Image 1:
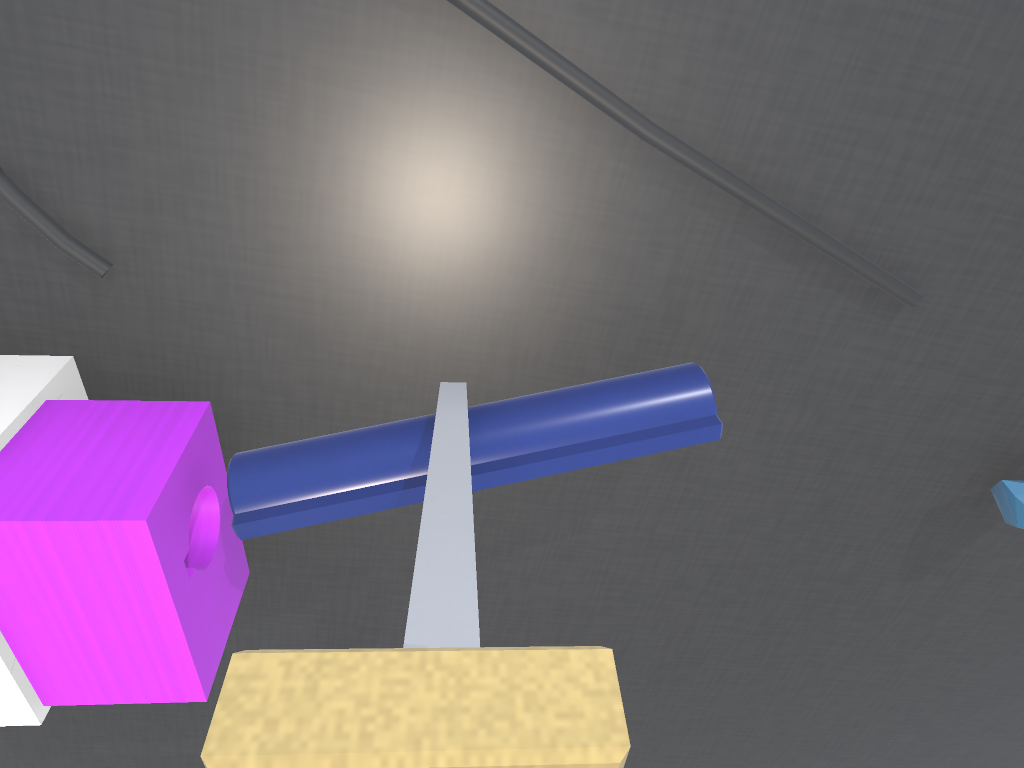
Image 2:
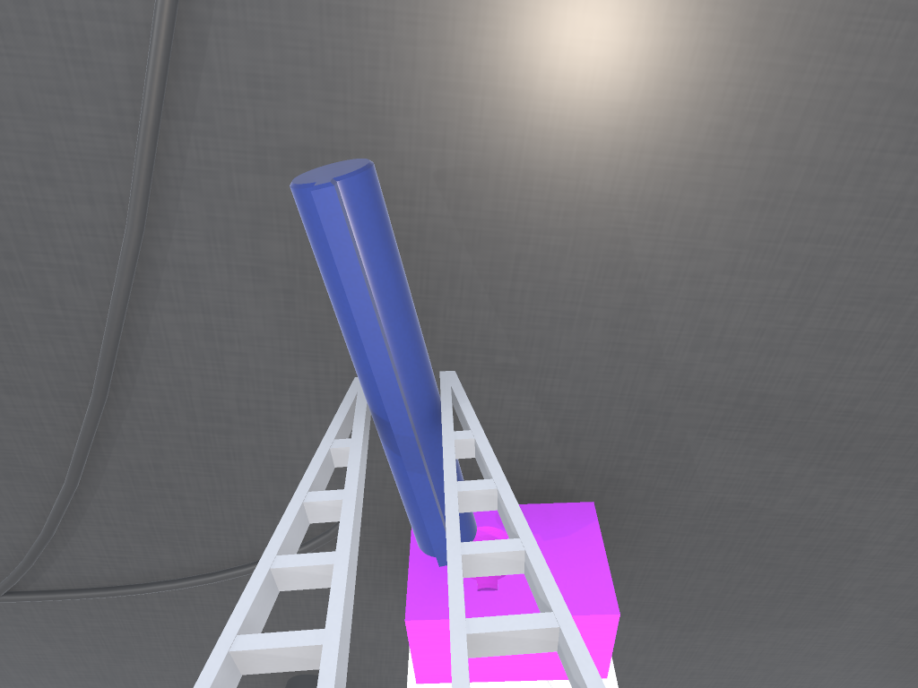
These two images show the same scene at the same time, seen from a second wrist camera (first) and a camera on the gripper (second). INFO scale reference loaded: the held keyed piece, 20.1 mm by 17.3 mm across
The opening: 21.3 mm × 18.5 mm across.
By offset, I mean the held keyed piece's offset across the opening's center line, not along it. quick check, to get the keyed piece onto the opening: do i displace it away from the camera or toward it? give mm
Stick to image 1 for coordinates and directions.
away from the camera, 7.7 mm
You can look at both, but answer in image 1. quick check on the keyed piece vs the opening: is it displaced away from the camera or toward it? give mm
toward the camera, 7.7 mm
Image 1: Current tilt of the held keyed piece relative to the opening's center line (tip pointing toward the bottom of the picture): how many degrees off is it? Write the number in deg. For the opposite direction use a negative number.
+11.7
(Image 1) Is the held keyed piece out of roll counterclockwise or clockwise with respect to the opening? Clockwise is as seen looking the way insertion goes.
counterclockwise
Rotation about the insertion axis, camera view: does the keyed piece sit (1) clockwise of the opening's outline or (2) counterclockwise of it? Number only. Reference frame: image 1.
2
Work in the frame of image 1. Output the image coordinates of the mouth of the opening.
[205, 527]
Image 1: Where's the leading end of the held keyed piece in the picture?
[241, 493]
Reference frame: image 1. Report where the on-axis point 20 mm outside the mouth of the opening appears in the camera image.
[297, 527]
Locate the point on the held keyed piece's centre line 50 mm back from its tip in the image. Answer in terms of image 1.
[471, 446]
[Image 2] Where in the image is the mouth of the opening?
[485, 552]
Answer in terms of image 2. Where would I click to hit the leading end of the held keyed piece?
[447, 534]
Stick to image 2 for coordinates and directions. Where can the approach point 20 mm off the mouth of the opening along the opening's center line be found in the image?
[484, 507]
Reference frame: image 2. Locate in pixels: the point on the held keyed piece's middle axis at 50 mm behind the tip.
[400, 388]
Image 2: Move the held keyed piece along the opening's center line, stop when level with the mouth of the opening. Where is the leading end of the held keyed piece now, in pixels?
[449, 555]
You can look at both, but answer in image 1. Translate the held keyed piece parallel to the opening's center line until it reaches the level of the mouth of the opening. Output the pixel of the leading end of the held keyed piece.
[194, 493]
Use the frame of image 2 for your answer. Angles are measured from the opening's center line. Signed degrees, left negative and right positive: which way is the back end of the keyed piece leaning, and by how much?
-9.6°
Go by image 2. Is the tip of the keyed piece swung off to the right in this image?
Yes.
